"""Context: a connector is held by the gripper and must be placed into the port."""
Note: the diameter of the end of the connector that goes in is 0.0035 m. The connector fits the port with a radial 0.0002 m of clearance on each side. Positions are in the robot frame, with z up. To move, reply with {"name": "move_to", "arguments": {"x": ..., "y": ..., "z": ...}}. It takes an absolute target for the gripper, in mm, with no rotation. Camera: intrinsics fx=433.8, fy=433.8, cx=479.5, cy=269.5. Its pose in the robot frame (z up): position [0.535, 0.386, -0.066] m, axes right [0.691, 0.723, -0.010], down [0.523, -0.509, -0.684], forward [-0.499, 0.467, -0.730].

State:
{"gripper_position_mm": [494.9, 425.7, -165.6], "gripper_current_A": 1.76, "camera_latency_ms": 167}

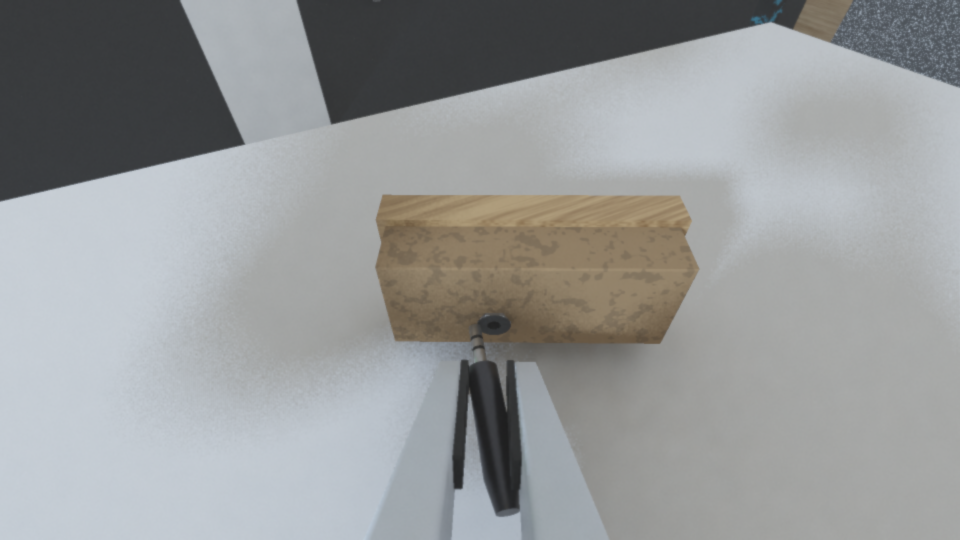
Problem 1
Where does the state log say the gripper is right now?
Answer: [494.9, 425.7, -165.6]
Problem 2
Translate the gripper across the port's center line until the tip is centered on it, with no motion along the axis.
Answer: {"name": "move_to", "arguments": {"x": 498.9, "y": 429.7, "z": -165.6}}
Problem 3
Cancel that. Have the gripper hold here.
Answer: {"name": "move_to", "arguments": {"x": 494.9, "y": 425.7, "z": -165.6}}
